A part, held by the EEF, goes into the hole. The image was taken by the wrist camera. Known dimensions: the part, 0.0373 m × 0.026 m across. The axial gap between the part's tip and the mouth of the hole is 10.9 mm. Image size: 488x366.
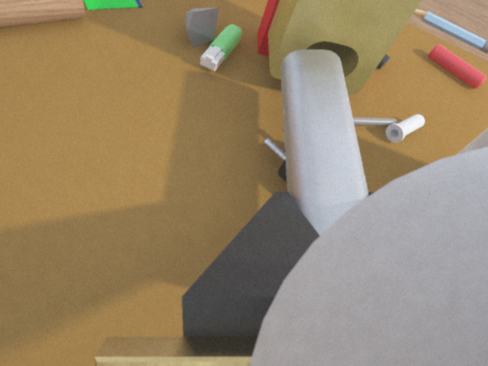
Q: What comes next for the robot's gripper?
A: Turn the part 15 deg clockwise, as seen from its back end. Shift the part 12.2 mm right and 8.4 mm away from the camera. Then push it straight in.
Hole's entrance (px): (329, 61)
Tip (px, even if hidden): (310, 66)
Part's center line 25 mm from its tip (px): (313, 93)
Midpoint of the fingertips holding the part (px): (326, 207)
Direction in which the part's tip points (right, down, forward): [0.02, -0.82, 0.57]
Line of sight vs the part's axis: 38 deg
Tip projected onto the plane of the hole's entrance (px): (308, 55)
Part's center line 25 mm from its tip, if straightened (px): (314, 94)
